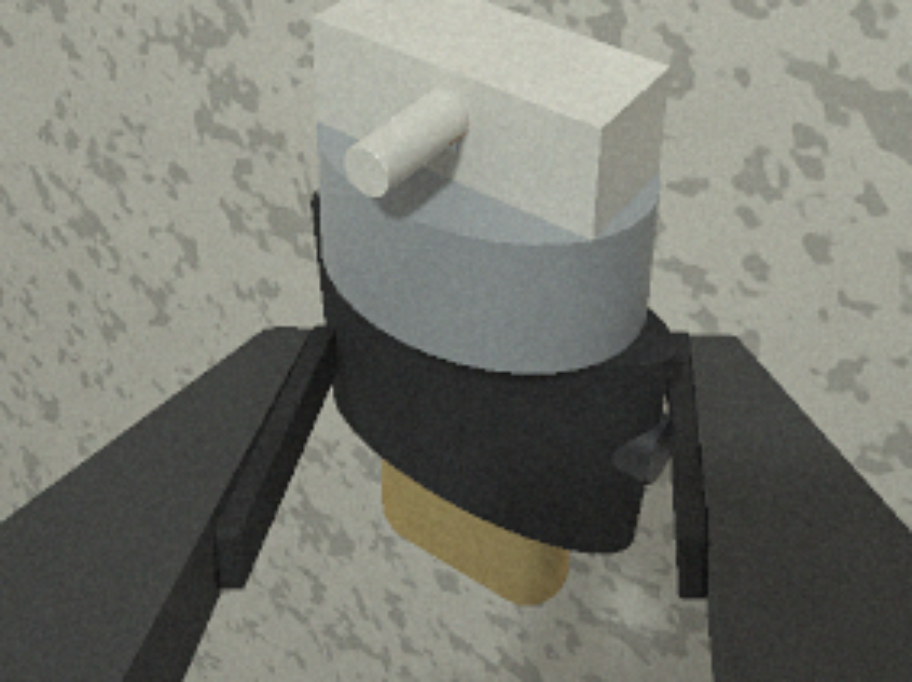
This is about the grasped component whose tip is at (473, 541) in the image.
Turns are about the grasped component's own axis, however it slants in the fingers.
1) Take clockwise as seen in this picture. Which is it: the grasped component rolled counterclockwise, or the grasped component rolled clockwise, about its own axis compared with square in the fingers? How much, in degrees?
29° clockwise
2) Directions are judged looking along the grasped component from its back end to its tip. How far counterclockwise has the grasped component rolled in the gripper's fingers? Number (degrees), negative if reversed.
-29
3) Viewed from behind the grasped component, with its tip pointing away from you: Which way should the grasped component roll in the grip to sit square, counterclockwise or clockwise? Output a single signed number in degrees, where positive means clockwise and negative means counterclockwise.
-29
